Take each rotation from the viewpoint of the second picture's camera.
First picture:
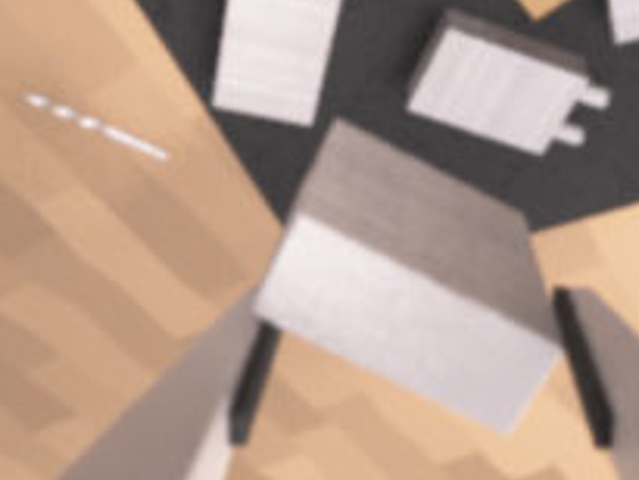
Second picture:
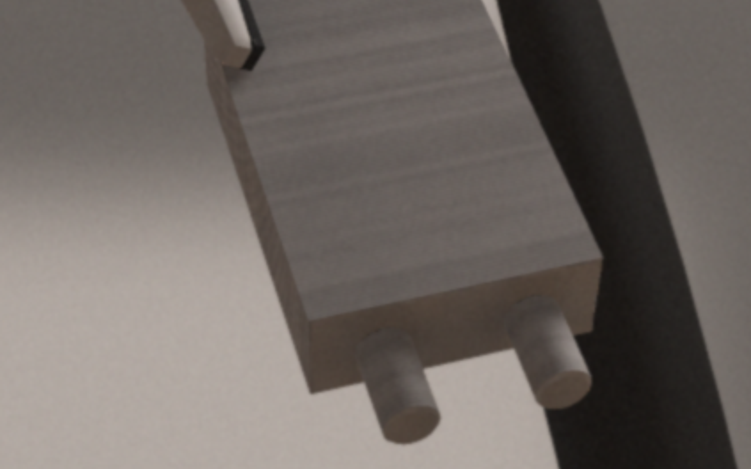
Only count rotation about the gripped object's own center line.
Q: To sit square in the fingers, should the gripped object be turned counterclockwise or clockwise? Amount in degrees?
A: clockwise, 27.9 deg
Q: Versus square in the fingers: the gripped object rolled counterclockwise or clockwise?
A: counterclockwise
